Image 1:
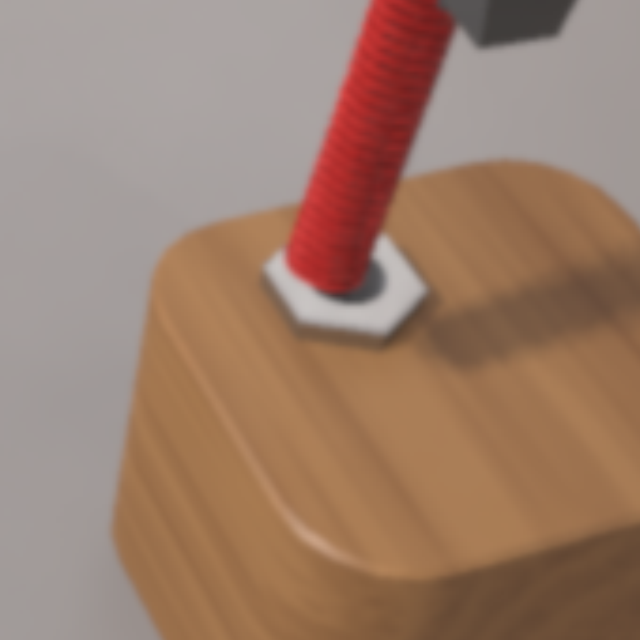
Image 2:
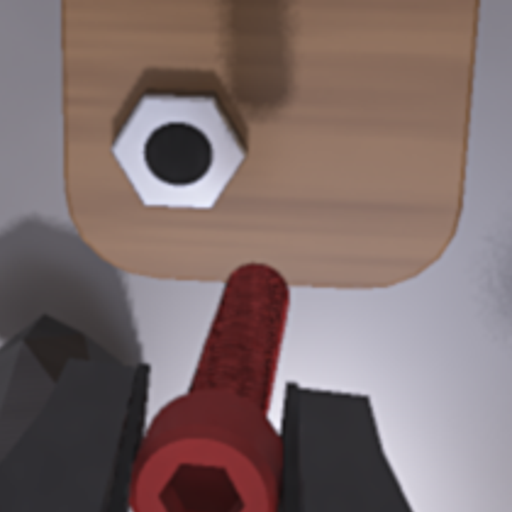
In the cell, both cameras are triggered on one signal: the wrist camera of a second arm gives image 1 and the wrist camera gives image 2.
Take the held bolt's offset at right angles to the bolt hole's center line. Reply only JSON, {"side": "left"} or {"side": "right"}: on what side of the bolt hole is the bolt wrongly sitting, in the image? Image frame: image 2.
{"side": "right"}

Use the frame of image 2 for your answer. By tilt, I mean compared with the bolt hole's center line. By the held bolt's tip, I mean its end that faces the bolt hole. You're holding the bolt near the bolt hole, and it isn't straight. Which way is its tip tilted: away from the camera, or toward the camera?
away

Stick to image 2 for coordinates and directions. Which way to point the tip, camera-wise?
Toward the camera.

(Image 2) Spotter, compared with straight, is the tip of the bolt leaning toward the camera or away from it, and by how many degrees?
Away from the camera, 8°

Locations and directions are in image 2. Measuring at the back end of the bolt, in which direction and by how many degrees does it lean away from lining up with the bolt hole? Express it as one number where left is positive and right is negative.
+5°

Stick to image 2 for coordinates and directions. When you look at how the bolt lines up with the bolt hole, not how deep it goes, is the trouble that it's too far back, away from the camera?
Yes

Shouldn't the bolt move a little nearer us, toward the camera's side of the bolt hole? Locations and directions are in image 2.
Yes
